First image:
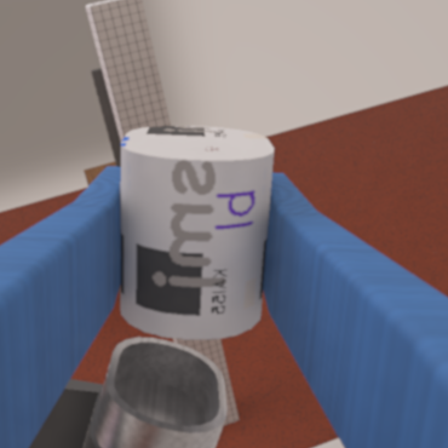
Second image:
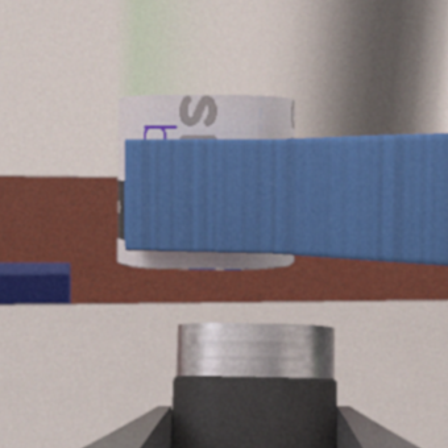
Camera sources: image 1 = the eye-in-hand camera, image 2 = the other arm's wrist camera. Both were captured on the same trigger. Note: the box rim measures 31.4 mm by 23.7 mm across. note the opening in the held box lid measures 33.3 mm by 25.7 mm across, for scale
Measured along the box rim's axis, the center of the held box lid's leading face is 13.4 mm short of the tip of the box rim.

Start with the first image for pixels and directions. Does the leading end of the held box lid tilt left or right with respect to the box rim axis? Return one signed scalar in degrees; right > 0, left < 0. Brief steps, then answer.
Leading end at [190, 298]
30 mm back along its center line: [196, 156]
If it were straight, that would be at [235, 162]
The difference has a component of 38.0 px left
At about 5.16 px/mm, that's 38.0 / 5.16 = 7.4 mm
Its tail end leans asin(7.4 / 30) = 14° that way, so its leading end points right
Answer: 14

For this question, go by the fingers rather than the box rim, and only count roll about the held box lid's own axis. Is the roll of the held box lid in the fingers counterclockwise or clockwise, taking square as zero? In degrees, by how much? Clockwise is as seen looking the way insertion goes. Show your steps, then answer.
Across its leading end, its midline runs from [123, 296] to [258, 301]
Square in the fingers, that would run from [123, 296] to [258, 301]
So it's rolled about 0°
Answer: 0°

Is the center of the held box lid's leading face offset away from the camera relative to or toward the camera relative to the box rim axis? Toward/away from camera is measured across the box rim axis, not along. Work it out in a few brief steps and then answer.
The first image: leading end at [190, 298], box rim at [168, 379]
The second image: leading end at [206, 261], box rim at [256, 327]
Let g be the gap along the axis, d the offset away from the first image's camera, and s the offset to the right in the first image
s ≈ -0.7 mm
In the first image it looks 16.9 mm out along the axis: 0.86 g + 0.51 d = 16.9
In the second image it looks -10.5 mm across the axis (right is positive): -0.97 d + 0.23 s = -10.5
Solving: g = 13.3 mm, d = 10.7 mm
Answer: Away

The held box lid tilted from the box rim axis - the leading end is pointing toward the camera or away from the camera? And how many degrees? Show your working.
If it were straight, the held box lid would be seen about 67° from end-on
It's seen about 65° from end-on
Its tail end leans 67 - 65 = 2° toward the camera, so its leading end points away from the camera
Answer: Away, 2°
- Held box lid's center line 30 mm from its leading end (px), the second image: [207, 115]
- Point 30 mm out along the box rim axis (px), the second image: [259, 182]
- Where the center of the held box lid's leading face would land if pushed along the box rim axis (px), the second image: [204, 326]
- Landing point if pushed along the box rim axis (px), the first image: [172, 353]

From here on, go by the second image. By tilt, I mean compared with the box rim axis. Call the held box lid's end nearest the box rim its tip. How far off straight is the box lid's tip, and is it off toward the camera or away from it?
14°, away from the camera

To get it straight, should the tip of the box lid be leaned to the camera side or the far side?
Lean it 14° to the camera side.
